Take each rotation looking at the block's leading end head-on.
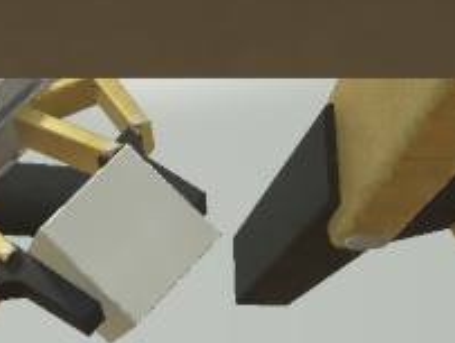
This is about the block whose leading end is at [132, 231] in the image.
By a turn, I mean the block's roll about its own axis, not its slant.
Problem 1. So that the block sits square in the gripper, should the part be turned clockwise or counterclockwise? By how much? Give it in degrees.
Counterclockwise, 0.1°
